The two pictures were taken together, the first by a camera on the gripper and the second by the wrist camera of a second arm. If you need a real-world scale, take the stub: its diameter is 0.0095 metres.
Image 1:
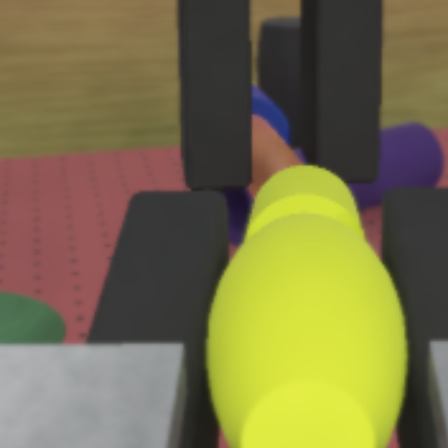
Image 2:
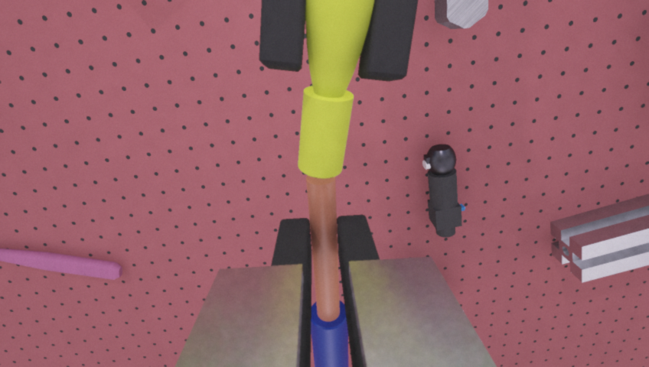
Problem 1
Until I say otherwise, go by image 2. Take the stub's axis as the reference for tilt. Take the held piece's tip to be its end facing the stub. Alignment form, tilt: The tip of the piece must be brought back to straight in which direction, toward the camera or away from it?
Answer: The tip must be brought back 3° toward the camera.

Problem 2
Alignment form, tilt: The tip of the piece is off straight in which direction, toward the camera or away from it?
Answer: The tip is off straight by 3° away from the camera.

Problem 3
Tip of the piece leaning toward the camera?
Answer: No

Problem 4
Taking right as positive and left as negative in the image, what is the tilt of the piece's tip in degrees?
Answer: -9°
